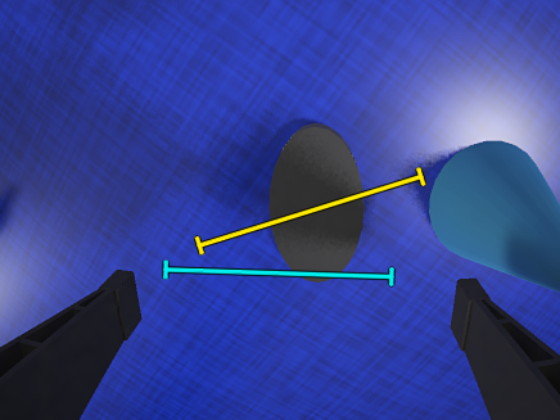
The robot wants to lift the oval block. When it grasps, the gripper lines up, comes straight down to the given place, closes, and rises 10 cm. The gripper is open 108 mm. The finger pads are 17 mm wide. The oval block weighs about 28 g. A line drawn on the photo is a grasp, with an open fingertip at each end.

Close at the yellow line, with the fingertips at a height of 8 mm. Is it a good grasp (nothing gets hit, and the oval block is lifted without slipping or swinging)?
Yes.
